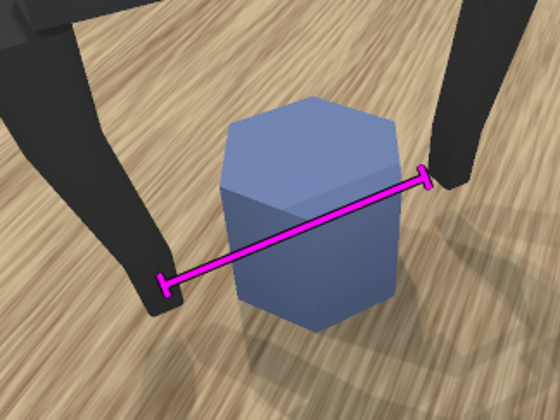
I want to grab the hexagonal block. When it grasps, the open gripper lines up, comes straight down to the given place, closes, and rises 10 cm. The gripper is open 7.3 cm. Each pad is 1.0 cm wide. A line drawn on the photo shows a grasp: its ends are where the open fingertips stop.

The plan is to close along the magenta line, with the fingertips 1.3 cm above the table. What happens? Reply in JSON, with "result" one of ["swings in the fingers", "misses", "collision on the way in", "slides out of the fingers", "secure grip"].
{"result": "secure grip"}
